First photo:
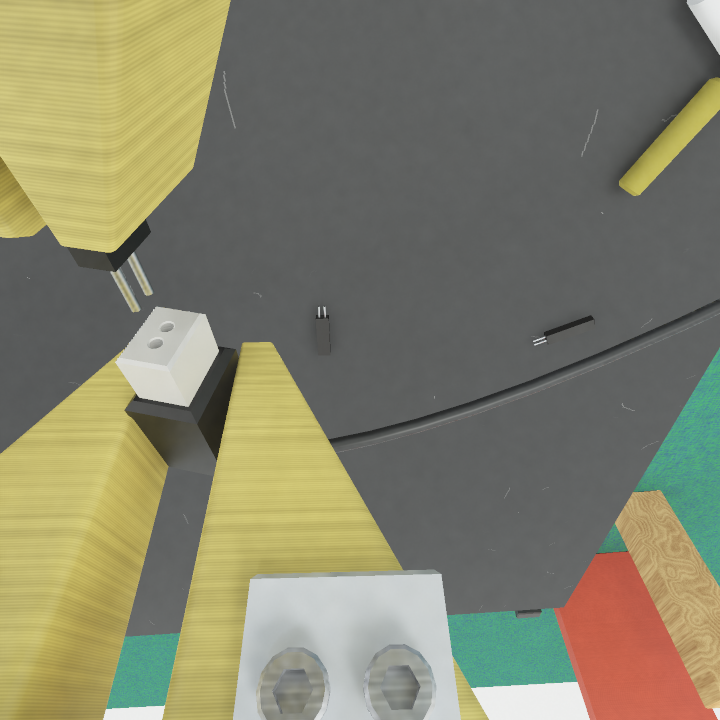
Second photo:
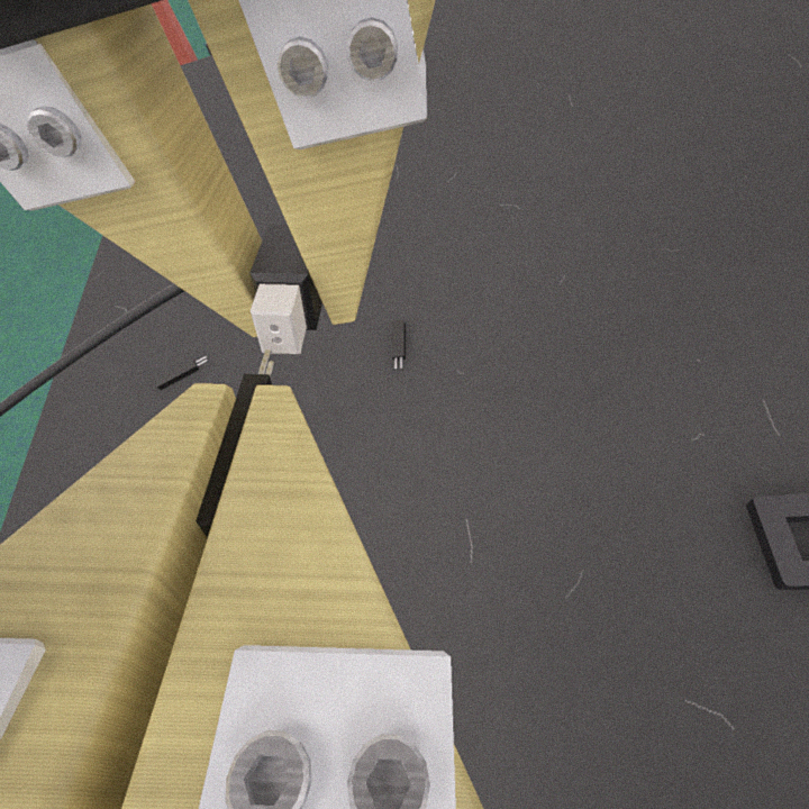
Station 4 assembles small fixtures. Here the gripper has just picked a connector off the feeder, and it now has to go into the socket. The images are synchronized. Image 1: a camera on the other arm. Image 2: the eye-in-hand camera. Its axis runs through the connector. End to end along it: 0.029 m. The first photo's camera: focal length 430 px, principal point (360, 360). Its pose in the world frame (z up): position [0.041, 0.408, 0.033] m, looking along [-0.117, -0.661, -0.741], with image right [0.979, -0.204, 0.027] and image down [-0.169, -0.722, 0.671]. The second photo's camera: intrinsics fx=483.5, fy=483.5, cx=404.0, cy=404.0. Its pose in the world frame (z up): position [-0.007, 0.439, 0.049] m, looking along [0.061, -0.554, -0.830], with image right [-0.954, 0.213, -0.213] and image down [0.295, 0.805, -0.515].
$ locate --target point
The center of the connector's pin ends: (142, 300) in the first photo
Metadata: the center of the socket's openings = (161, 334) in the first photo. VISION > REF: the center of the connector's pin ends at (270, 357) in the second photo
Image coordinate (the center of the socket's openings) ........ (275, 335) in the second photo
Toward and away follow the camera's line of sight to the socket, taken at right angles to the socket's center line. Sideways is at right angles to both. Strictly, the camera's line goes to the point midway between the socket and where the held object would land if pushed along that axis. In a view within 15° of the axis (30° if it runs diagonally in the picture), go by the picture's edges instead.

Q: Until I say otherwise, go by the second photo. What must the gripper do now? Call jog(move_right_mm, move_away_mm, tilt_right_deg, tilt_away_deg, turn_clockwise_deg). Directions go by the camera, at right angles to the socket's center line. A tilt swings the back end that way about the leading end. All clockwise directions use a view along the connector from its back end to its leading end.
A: jog(-0.1, 0.0, 0, 0, 0)

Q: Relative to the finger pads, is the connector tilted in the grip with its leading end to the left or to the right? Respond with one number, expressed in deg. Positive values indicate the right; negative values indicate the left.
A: 0

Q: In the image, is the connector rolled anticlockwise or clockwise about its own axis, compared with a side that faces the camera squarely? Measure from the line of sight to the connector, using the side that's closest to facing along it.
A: Anticlockwise
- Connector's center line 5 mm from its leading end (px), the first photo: (122, 260)
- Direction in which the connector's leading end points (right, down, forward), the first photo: [-0.01, 0.64, 0.77]
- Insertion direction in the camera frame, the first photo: [-0.01, 0.64, 0.77]
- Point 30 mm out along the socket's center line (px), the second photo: (226, 504)
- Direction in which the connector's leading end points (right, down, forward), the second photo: [0.02, -0.76, 0.64]
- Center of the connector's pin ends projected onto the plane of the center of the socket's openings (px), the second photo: (276, 335)
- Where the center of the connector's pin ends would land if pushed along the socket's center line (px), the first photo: (160, 334)

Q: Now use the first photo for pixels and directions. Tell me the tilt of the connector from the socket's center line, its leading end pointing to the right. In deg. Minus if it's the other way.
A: 0
